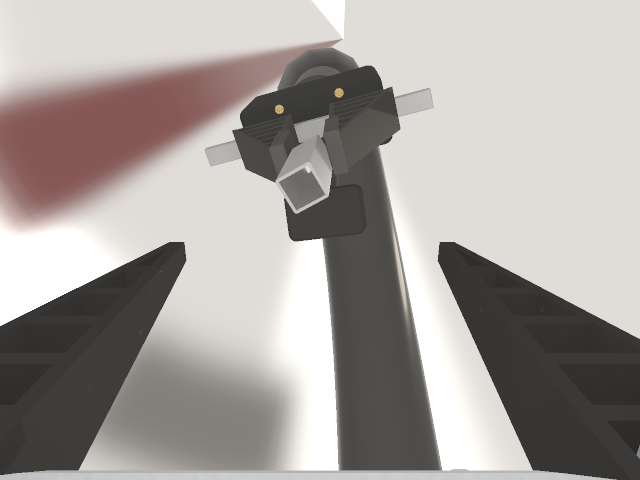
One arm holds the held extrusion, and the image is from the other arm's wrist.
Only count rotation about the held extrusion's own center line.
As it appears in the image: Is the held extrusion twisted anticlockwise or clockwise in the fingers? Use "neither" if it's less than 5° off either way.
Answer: anticlockwise
